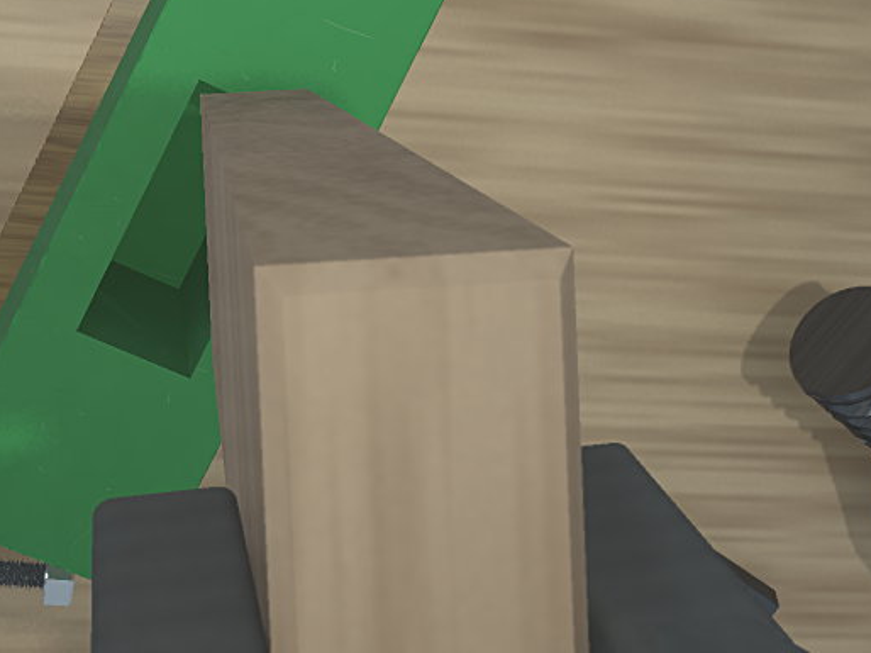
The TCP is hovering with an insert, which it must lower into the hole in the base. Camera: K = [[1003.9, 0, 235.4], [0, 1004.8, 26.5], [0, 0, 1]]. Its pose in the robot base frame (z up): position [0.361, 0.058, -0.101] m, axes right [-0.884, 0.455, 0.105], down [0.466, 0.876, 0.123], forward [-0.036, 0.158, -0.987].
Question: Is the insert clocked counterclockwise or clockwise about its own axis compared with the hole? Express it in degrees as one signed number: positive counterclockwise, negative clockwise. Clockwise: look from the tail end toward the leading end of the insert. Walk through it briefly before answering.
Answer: Across its leading end, its midline runs from [214, 225] to [304, 220]
Matched to the hole, that would run from [218, 204] to [299, 242]
So it's rolled about 28° counterclockwise
Answer: 28

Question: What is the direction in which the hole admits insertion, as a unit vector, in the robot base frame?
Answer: [0.00, 0.00, -1.00]

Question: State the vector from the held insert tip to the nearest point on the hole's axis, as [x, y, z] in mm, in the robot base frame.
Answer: [9.4, -2.1, 0.0]

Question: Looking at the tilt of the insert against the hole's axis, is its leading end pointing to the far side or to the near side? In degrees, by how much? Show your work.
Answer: If it were straight, the insert would be seen about 20° from end-on
It's seen about 13° from end-on
Its tail end leans 20 - 13 = 7° to the near side, so its leading end points to the far side
Answer: 7° to the far side

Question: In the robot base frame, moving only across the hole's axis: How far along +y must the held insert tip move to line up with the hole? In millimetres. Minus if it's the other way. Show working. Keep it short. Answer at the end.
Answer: Move right ≈ -9.7 mm, along [-0.98, 0.19, 0.00]
Move to the far side ≈ -0.2 mm, along [0.19, 0.98, 0.00]
y: -9.7 × 0.19 + -0.2 × 0.98 = -2.0 mm
Answer: -2.0

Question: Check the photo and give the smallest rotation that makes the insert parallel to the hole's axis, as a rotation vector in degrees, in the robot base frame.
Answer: [-7, 1, 0]

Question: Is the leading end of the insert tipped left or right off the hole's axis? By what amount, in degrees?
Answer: 1° right

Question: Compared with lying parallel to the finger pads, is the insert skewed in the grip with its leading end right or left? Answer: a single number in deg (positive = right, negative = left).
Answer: 4
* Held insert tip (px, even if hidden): [259, 223]
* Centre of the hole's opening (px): [194, 231]
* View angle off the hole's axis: 19°
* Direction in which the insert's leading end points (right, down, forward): [-0.06, -0.02, 1.00]
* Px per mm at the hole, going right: 6.6
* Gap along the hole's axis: 4.4 mm
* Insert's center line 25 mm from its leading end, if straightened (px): [284, 286]
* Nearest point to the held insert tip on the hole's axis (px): [196, 241]
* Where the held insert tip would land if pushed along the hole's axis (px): [255, 214]
